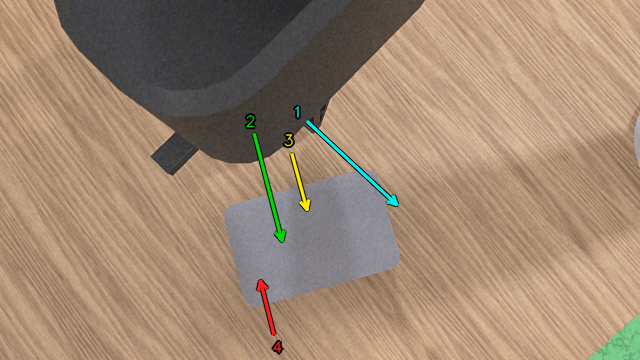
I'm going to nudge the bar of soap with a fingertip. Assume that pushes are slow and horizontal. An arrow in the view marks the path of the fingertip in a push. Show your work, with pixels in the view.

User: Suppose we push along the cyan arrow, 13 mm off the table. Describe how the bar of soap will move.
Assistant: Center of mass: (312, 236)
Path: (307, 121) to (396, 204)
Looking along the push, its line passes 49 mm left of the center of mass.
Pushing on the left turns it clockwise.
Answer: It slides, and turns clockwise by about 25° (seen from above).
